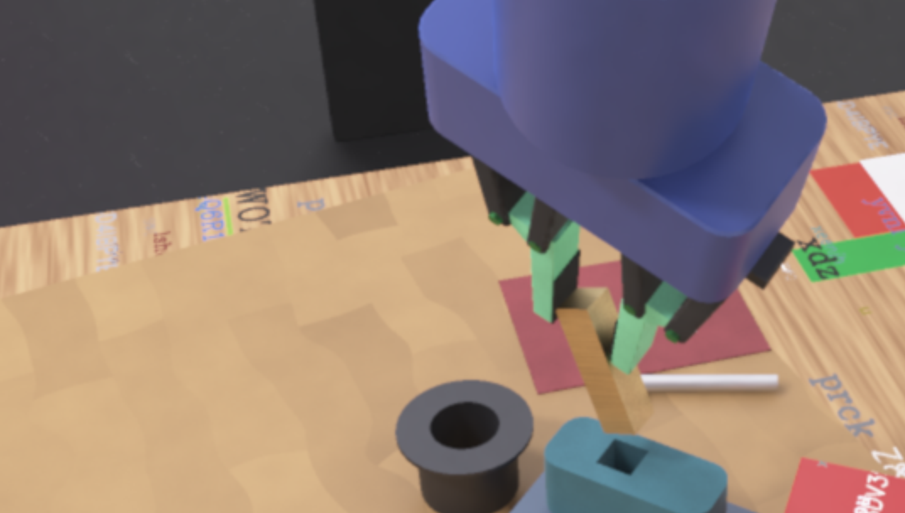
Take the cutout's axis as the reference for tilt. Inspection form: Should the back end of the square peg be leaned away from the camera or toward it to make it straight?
The back end should be leaned 11° toward the camera.
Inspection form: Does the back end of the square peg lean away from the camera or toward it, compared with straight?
The back end leans 11° away from the camera.
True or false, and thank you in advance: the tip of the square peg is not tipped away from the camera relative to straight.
True
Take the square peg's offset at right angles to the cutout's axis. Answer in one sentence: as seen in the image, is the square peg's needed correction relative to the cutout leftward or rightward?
Its needed correction is leftward.
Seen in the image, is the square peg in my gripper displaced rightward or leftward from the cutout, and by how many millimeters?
Rightward, 2.5 mm
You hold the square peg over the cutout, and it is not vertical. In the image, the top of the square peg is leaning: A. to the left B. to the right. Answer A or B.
A
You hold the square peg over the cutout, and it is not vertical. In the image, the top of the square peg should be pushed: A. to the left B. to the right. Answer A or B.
B
